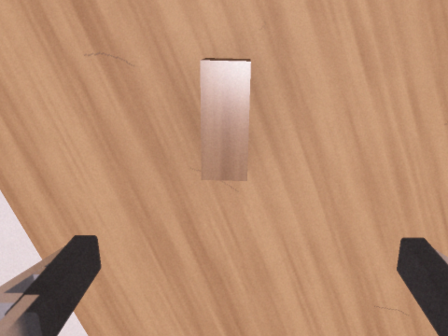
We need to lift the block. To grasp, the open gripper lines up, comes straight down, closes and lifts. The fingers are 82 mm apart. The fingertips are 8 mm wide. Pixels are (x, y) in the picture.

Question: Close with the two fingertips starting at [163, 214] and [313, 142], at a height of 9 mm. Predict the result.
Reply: It slips out as the fingers close.
